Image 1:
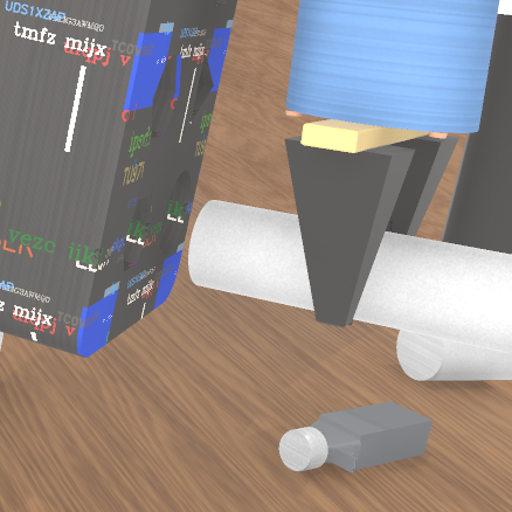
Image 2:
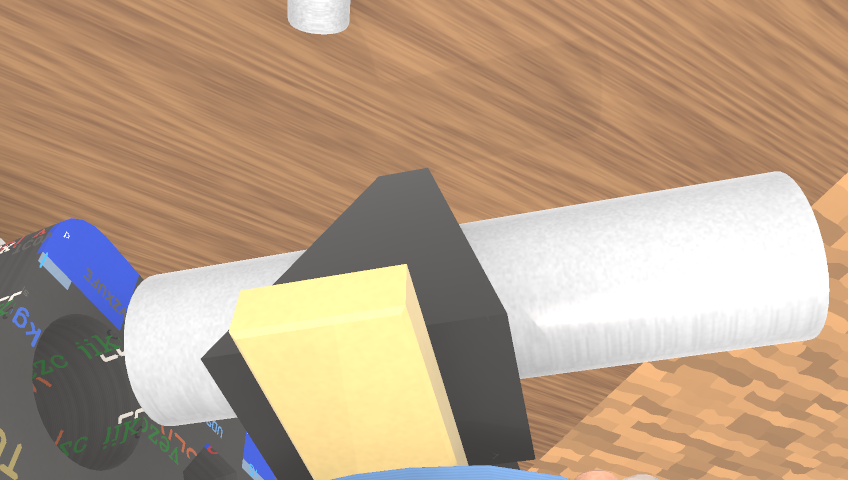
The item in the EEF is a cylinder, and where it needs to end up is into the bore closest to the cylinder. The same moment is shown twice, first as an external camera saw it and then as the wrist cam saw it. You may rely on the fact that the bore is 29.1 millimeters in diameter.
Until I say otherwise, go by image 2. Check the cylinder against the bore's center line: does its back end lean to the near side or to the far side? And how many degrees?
far side, 1.1°
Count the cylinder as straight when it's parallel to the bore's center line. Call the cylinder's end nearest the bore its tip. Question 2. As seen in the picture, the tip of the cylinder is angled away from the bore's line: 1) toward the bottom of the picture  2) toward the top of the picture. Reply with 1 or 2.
2
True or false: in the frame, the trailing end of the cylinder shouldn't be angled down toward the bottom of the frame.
True
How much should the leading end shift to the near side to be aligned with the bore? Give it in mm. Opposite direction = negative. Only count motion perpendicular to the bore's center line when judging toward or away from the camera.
+6
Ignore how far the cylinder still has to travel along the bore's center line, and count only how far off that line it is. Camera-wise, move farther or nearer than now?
Nearer
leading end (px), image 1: (206, 242)
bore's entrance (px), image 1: (175, 213)
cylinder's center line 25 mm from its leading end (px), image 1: (279, 257)
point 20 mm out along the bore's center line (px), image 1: (234, 228)
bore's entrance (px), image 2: (93, 389)
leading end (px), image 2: (167, 349)
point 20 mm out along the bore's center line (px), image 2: (190, 356)
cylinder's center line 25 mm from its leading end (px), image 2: (293, 330)
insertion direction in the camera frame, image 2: [-0.93, 0.33, 0.15]
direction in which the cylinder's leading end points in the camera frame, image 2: [-0.98, 0.16, 0.13]
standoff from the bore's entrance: 13 mm
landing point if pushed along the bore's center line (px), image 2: (109, 369)
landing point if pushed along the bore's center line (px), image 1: (169, 232)
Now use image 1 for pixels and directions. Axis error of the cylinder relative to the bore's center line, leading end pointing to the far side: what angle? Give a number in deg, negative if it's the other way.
+9.4
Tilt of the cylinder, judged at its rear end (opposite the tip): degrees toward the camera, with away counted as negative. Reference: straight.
9.4°
